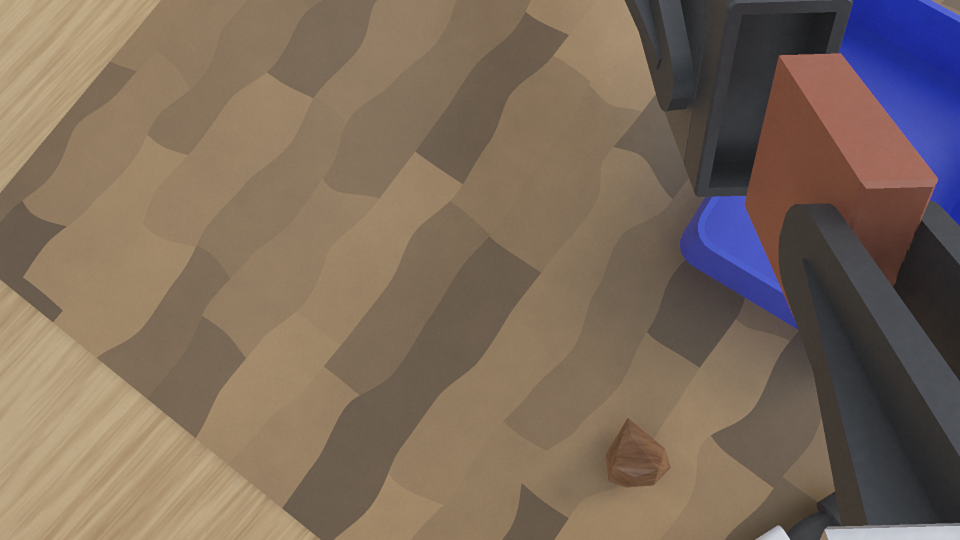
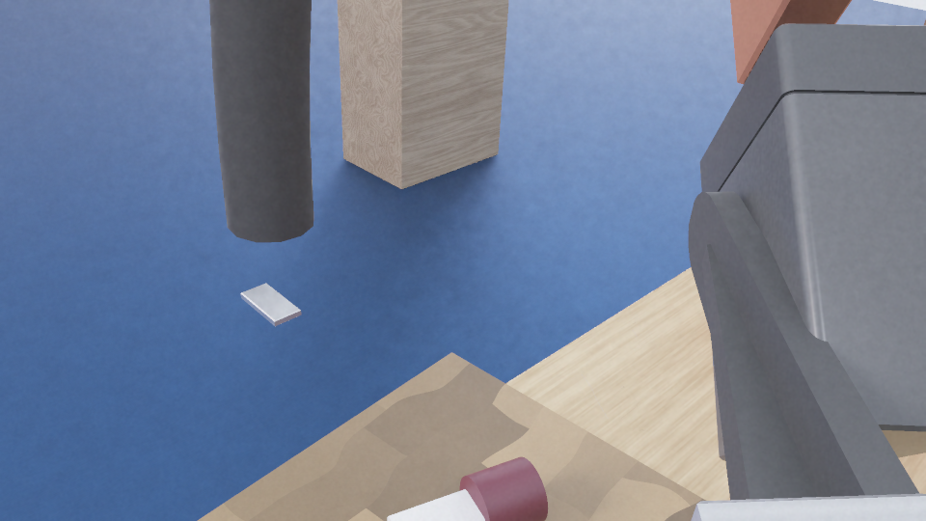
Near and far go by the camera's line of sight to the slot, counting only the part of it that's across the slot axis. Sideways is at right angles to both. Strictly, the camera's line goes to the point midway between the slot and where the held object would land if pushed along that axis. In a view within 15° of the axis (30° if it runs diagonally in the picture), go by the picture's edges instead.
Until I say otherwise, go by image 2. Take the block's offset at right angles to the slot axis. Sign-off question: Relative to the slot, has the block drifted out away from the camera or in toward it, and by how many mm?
In toward the camera, 1.1 mm
